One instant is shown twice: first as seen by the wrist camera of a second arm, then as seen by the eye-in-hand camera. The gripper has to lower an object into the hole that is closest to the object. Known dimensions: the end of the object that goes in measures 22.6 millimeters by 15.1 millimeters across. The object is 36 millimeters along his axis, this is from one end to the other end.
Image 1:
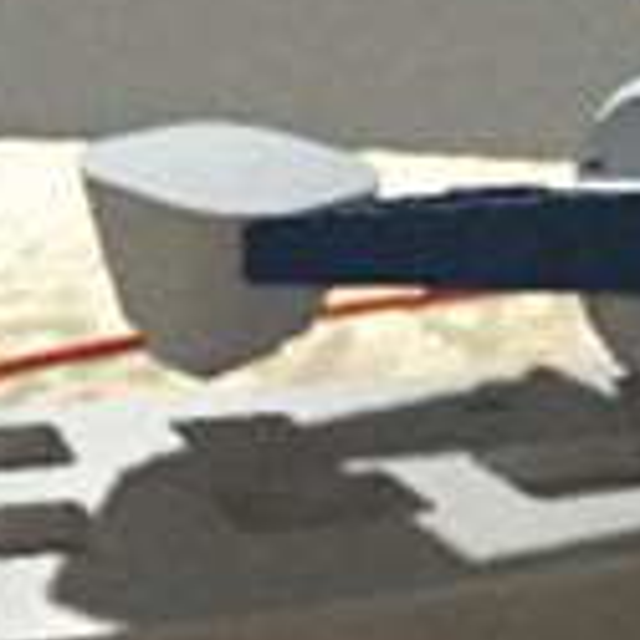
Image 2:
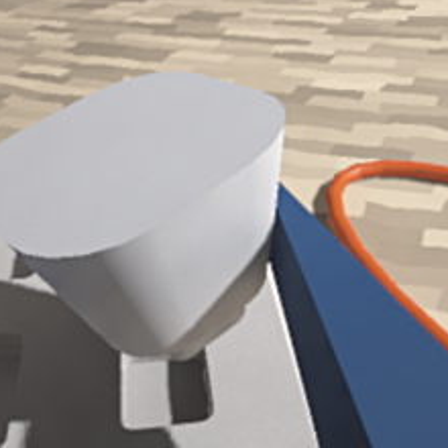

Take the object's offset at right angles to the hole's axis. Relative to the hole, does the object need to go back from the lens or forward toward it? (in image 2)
Forward toward the lens, 3.2 mm.
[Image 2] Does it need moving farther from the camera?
No.
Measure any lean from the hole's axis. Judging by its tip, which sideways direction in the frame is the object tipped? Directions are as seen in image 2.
Right
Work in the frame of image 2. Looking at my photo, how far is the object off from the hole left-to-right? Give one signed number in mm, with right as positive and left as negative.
+4.4 mm
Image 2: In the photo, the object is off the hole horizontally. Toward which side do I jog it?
The left side
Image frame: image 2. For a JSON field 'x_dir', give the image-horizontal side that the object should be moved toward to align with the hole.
left
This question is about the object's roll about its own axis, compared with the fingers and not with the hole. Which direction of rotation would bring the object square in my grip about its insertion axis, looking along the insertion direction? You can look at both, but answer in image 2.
Clockwise
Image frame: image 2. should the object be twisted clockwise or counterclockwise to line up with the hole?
clockwise
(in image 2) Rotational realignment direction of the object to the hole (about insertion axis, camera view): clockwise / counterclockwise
clockwise
